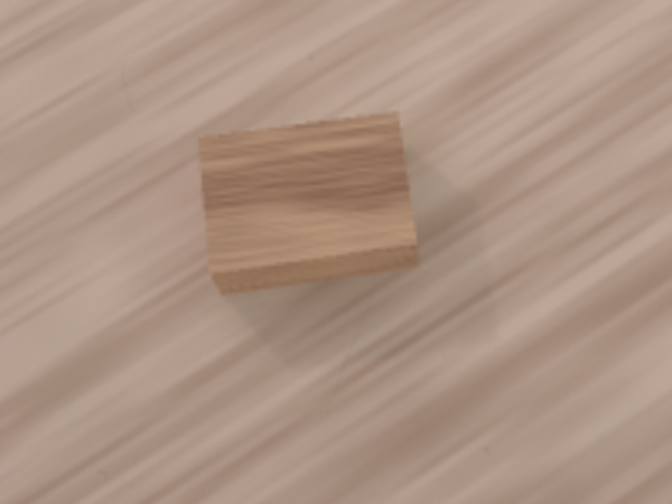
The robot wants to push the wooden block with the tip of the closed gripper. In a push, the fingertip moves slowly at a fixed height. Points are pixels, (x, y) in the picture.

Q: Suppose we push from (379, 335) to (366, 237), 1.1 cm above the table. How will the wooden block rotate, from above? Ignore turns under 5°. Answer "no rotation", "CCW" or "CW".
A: CCW
